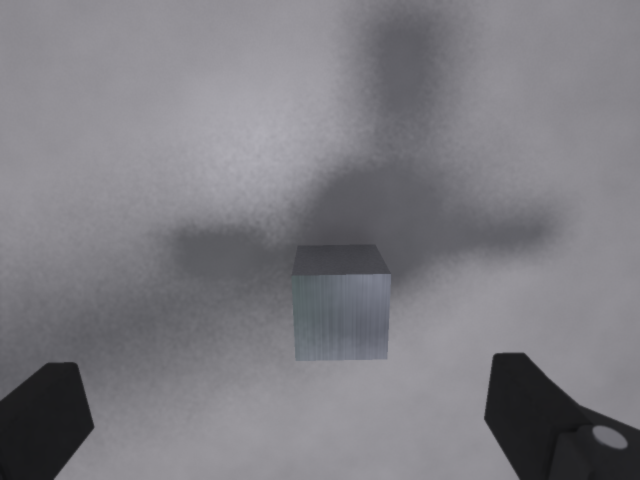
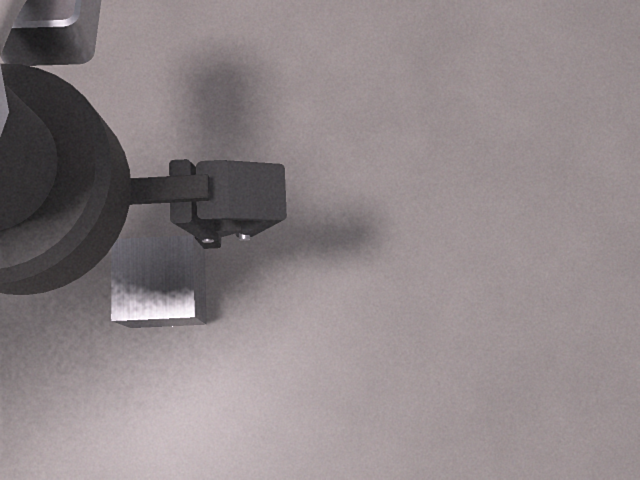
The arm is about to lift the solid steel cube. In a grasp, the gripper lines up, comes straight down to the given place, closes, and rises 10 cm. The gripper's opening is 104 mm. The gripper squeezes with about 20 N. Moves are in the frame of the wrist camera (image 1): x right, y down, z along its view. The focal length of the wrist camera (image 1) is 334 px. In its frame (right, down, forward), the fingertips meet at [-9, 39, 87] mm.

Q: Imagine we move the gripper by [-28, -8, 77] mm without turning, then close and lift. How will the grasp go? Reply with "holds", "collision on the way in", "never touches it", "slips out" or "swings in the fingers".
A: collision on the way in

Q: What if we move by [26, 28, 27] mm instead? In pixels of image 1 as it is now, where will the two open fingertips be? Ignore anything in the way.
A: [217, 440] and [524, 434]

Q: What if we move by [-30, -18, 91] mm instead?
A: [150, 282] and [345, 277]
